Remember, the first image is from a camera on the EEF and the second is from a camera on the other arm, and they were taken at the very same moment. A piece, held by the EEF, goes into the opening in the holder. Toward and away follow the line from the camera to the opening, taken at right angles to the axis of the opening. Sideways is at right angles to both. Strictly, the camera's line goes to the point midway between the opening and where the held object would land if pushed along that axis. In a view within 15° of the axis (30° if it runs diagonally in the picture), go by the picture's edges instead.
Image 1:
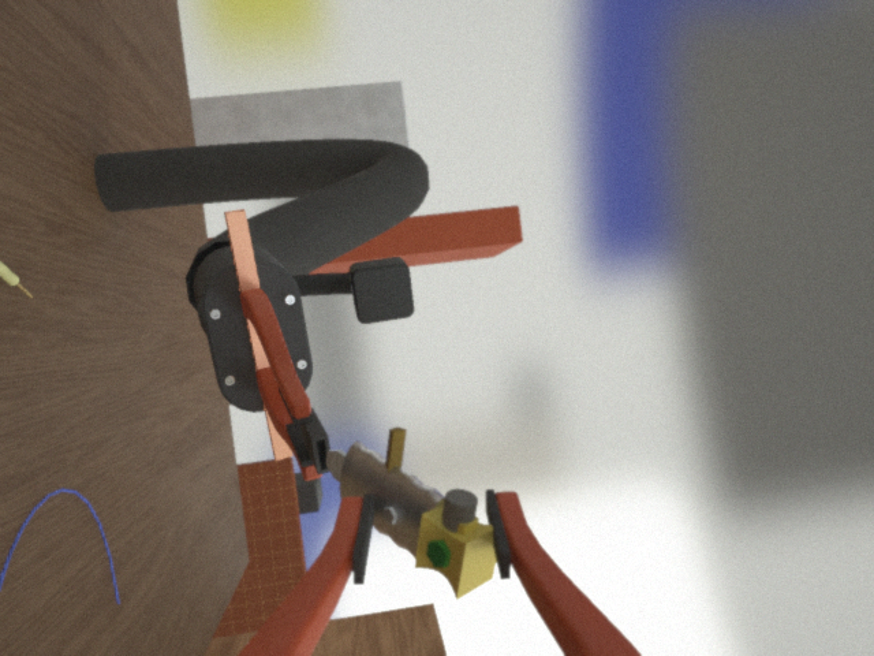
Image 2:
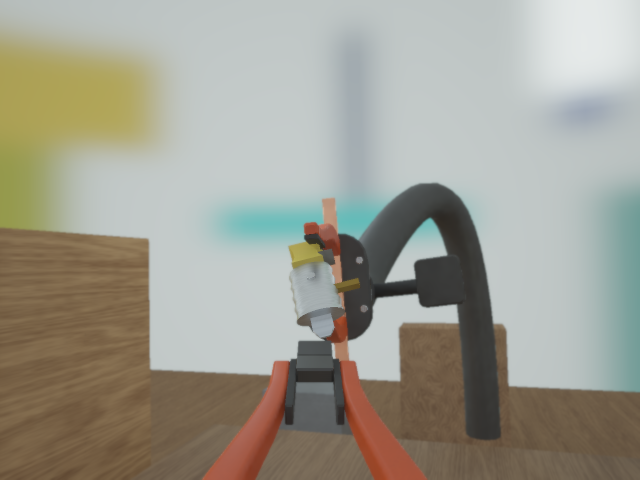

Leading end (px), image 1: (327,457)
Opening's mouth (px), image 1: (322,454)
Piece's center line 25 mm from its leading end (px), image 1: (384,496)
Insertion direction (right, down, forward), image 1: [-0.36, -0.26, 0.90]
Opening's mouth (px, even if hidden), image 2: (314,347)
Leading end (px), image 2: (325,336)
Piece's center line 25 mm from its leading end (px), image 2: (315,296)
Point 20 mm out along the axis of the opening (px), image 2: (314,328)
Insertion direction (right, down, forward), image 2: [0.00, 0.19, -0.98]
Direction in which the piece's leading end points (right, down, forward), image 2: [0.15, 0.56, -0.81]
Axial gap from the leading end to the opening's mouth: 10.7 mm
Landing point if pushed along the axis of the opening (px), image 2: (326,347)
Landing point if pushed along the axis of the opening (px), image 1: (320,442)
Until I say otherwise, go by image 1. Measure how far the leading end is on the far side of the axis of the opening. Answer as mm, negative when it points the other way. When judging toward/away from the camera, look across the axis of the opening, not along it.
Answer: -4.2
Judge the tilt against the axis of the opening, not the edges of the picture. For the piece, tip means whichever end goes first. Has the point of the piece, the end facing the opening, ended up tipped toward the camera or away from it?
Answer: Toward the camera
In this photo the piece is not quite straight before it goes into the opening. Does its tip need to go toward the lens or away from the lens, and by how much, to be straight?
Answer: Away from the lens, 15.3°
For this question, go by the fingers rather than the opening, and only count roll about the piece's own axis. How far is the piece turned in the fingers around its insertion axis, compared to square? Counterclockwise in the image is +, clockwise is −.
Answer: -12.9°
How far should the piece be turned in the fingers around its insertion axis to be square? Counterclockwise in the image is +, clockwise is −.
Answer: 12.9°
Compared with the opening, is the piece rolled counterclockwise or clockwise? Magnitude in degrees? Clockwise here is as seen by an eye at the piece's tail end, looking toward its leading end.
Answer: Clockwise, 12.6 degrees
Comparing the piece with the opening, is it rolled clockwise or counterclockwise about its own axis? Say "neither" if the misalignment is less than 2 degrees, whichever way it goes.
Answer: Clockwise
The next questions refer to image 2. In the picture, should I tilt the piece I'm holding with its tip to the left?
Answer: Yes
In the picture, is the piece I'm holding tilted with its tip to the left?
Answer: No
